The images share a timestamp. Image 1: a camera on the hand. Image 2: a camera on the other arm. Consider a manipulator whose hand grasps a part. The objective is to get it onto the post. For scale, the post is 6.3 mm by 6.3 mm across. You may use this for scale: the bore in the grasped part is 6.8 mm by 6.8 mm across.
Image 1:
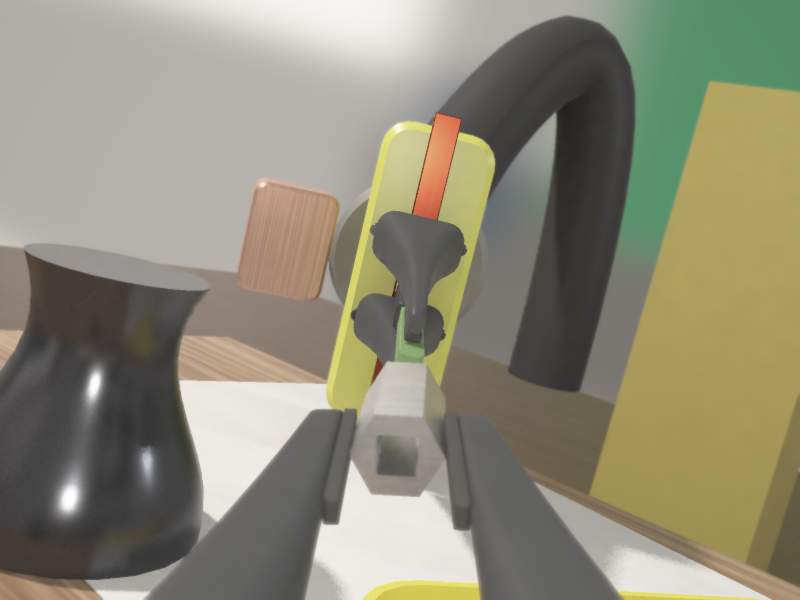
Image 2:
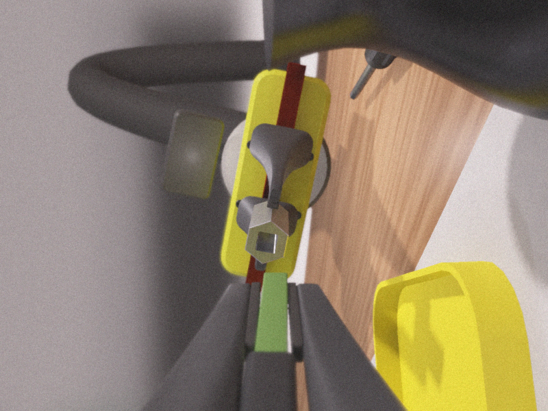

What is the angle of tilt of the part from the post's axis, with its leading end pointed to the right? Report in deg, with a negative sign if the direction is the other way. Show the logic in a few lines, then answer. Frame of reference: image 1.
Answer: Leading end at [405, 395]
30 mm back along its center line: [397, 449]
If it were straight, that would be at [404, 451]
The difference has a component of 6.7 px to the left
At about 6.14 px/mm, that's 6.7 / 6.14 = 1.1 mm
Its tail end leans asin(1.1 / 30) = 2° that way, so its leading end points to the right
Answer: +2

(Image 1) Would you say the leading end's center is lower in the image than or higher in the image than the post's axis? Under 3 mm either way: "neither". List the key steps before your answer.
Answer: Leading end at [405, 395], post at [409, 364]
Gap along the axis ≈ 37.1 mm
Pushed straight on, it lands at [406, 348]
Its miss has a component of 15.9 px toward the top of the picture
Scale that way ≈ 4.02 px/mm
Offset = 15.9 / 4.02 = 4.0 mm
Answer: higher

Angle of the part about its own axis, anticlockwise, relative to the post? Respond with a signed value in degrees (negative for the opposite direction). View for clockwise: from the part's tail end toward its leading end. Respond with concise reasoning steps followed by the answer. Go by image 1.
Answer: Across its leading end, its midline runs from [368, 393] to [442, 397]
Matched to the post, that would run from [369, 386] to [441, 404]
So it's rolled about 11° anticlockwise
Answer: +11
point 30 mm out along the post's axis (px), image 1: [408, 403]
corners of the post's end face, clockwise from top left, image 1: [401, 351], [422, 356], [417, 376], [396, 372]
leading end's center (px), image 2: [266, 242]
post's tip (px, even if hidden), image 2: [275, 282]
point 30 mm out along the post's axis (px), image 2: [277, 252]
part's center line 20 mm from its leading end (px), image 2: [268, 226]
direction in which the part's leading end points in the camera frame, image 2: [-0.02, 0.23, -0.97]
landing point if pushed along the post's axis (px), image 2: [262, 277]
